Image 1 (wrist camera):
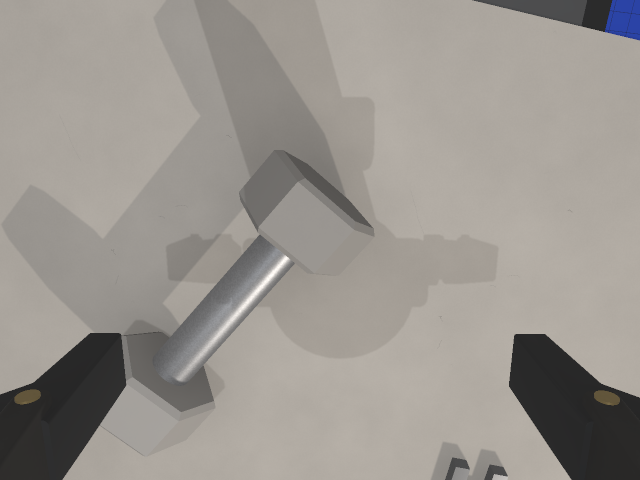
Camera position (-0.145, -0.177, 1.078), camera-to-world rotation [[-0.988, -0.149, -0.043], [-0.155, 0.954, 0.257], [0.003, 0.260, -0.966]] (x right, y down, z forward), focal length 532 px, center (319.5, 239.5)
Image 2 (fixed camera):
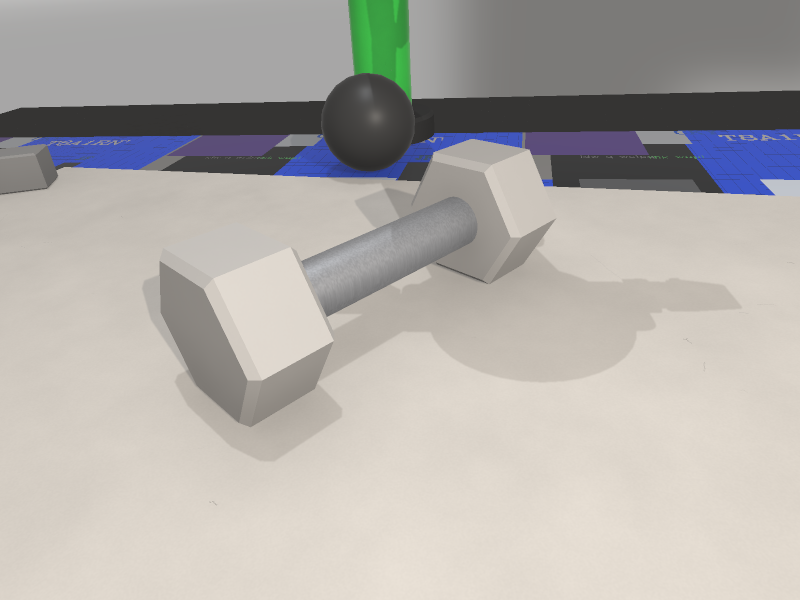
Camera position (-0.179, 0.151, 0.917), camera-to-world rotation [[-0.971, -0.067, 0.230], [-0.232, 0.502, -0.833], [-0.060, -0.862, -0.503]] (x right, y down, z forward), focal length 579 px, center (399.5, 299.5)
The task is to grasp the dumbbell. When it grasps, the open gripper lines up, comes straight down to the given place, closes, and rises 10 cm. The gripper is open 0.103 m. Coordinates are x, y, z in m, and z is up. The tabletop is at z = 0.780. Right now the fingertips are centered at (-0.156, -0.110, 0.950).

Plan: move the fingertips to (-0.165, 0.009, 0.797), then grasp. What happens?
A finger hits the dumbbell on the way in.

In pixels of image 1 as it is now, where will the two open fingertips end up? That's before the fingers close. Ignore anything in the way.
(217, 418) and (389, 418)

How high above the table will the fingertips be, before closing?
0.017 m
